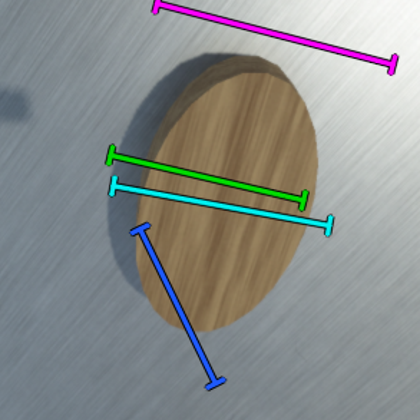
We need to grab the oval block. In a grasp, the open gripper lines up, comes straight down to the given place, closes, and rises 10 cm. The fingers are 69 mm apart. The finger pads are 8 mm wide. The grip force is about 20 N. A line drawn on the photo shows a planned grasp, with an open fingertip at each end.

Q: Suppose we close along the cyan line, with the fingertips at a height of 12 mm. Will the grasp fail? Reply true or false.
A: false
